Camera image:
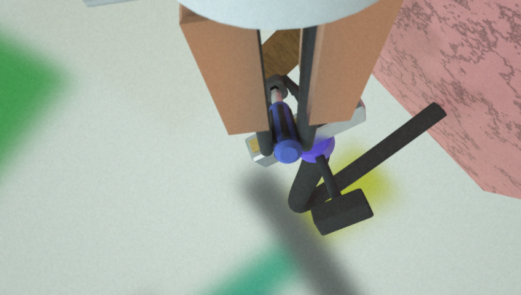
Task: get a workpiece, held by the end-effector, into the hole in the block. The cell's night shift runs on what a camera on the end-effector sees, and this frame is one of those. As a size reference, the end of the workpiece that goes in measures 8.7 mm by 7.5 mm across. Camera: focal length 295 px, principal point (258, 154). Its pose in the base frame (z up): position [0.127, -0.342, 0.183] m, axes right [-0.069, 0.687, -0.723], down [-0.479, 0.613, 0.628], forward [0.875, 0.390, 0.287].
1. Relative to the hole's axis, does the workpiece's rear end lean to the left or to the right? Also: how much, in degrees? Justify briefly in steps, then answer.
Tip at (275, 93)
50 mm back along its center line: (281, 118)
If it were straight, that would be at (280, 118)
The difference has a component of 0.5 px to the right
At about 1.47 px/mm, that's 0.5 / 1.47 = 0.3 mm
Its rear end leans asin(0.3 / 50) = 0° that way
Final answer: 0°
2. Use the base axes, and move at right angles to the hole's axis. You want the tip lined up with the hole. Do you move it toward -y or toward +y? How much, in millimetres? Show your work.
Move to the right ≈ 0.0 mm, along [-0.06, 0.51, -0.86]
Move away from the viewer ≈ 0.0 mm, along [0.04, 0.86, 0.51]
y: 0.0 × 0.51 + 0.0 × 0.86 = 0.0 mm
Final answer: 0.0 mm
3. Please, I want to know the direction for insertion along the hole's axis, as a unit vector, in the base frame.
[1.00, 0.00, -0.07]
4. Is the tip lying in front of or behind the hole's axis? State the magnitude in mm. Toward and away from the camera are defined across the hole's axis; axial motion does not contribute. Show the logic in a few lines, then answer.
Tip at (275, 93), hole at (274, 90)
Gap along the axis ≈ 6.4 mm
Pushed straight in, it lands at (275, 90)
Its miss has a component of 0.1 px away from the viewer
Scale that way ≈ 1.14 px/mm
Offset = 0.1 / 1.14 = 0.1 mm
Final answer: Behind, 0.1 mm
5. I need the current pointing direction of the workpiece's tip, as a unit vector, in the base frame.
[1.00, -0.01, -0.07]
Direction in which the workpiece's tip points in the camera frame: [-0.03, -0.52, 0.85]
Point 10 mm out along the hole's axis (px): (275, 94)
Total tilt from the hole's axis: 0°
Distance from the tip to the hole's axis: 0.1 mm
